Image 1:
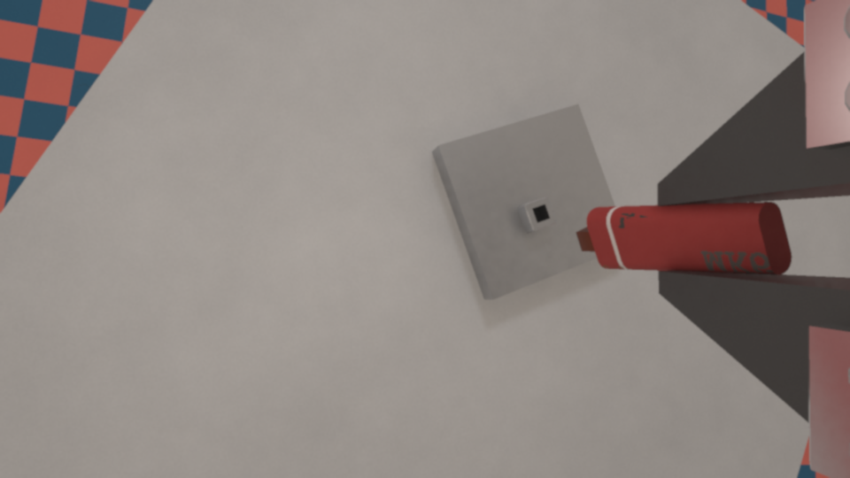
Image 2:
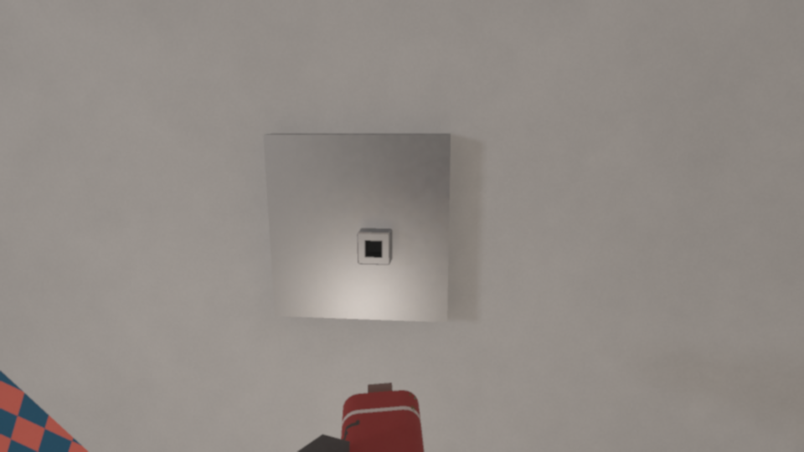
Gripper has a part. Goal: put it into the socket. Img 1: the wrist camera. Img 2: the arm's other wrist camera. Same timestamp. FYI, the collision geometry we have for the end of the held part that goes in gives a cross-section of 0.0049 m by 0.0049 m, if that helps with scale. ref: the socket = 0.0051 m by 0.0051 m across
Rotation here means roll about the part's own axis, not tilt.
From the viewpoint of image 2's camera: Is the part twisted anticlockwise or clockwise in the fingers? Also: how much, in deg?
Anticlockwise, 21°
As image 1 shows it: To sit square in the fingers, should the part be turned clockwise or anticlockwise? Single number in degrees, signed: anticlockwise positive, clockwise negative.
-21
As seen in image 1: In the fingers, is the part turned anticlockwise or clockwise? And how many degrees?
Anticlockwise, 21°
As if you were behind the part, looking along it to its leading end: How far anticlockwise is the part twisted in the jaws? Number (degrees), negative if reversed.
21
